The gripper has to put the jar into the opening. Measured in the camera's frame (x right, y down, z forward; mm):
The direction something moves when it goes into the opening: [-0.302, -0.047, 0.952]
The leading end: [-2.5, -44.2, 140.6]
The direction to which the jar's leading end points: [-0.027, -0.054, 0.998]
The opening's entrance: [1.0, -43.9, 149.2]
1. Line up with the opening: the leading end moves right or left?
right
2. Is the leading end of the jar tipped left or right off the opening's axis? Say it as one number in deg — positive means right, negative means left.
16
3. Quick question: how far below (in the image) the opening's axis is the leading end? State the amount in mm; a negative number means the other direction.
-0.7
